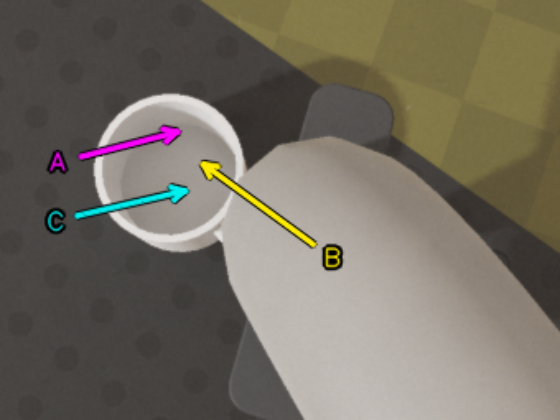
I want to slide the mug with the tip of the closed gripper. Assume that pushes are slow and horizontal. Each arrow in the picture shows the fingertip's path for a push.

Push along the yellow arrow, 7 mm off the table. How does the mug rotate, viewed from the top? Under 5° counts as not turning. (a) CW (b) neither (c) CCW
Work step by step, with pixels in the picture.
The push goes from (313, 244) to (203, 164).
In the picture, it goes mostly left.
The center of mass is at (184, 186). Projected to the push's height, it's at (188, 191).
The push's line passes above the center of mass.
Pushing left, above the center of mass, turns it counterclockwise.
Answer: c
